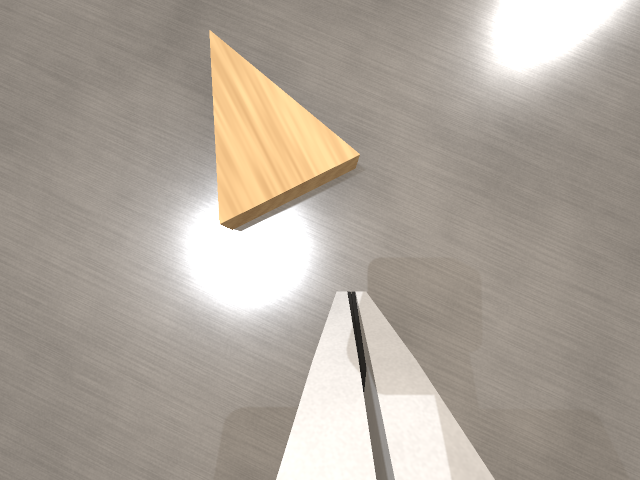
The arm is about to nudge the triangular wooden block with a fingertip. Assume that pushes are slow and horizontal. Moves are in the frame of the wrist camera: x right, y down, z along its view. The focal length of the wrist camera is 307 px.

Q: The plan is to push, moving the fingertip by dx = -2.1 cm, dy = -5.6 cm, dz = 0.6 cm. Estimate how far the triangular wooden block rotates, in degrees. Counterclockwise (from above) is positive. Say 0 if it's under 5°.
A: 12

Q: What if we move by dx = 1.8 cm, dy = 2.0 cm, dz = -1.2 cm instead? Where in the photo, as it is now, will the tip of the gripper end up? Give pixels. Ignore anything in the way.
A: [409, 378]

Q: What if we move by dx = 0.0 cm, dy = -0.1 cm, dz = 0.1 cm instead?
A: [349, 305]
